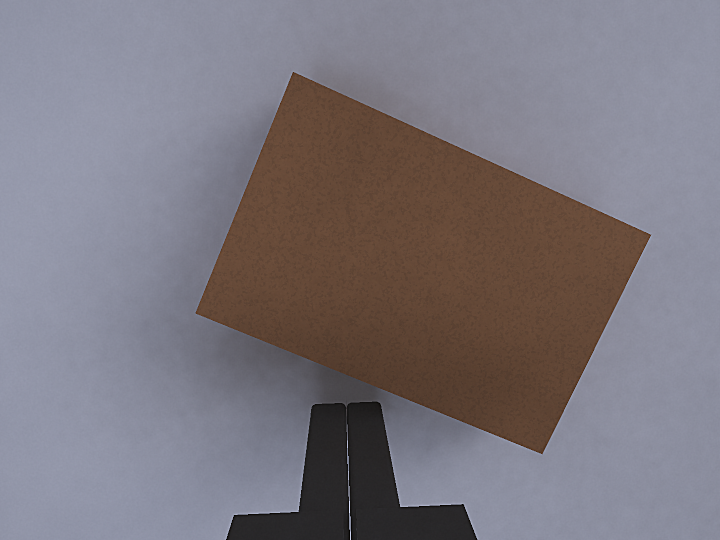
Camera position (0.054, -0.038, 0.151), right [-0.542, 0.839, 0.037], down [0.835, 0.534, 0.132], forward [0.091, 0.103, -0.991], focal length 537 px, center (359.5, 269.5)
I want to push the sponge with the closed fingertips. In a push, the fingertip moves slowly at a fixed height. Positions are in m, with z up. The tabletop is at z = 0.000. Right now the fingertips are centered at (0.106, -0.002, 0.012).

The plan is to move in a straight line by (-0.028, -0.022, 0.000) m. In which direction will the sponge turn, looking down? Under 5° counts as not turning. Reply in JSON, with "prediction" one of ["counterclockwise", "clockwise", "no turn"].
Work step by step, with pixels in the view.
The push goes from (347, 430) to (335, 301).
In the view, it goes mostly up.
The center of mass is at (416, 266).
The push's line passes left of the center of mass.
Pushing up, left of the center of mass, turns it clockwise.
Answer: {"prediction": "clockwise"}

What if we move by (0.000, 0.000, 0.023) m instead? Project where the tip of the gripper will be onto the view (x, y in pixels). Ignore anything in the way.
(348, 472)

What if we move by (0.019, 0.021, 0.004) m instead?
(376, 531)

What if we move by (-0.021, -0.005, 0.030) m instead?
(380, 400)
